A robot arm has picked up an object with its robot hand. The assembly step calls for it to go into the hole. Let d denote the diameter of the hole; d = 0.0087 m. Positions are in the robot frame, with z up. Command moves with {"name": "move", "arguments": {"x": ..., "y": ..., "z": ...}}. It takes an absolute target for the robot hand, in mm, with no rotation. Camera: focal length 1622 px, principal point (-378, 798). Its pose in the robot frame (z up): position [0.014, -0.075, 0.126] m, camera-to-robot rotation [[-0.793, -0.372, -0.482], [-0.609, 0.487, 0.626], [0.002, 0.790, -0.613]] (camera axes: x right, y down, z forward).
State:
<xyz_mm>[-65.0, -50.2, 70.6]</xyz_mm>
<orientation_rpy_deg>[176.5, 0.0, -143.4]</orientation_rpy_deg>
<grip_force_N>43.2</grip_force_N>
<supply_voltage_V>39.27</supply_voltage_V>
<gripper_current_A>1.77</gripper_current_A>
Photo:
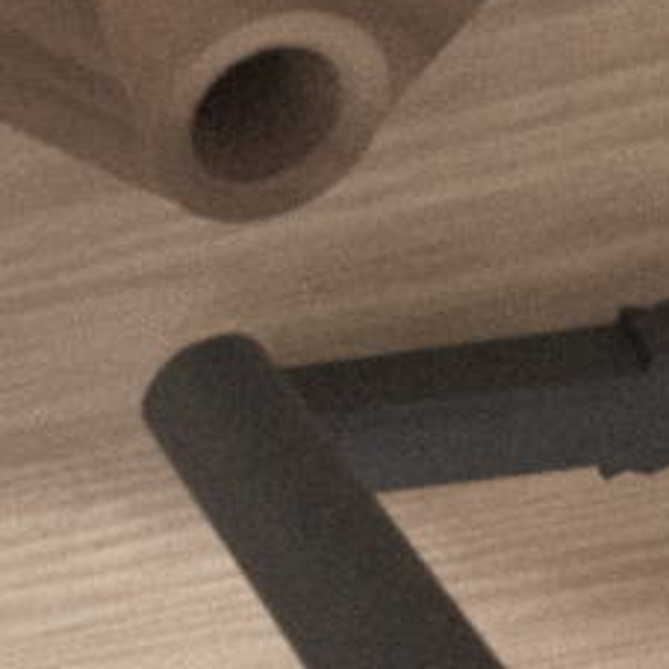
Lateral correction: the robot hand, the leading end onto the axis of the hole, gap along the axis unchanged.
{"name": "move", "arguments": {"x": -55.5, "y": -63.2, "z": 70.6}}
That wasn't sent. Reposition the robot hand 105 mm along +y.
{"name": "move", "arguments": {"x": -65.0, "y": 54.8, "z": 70.6}}
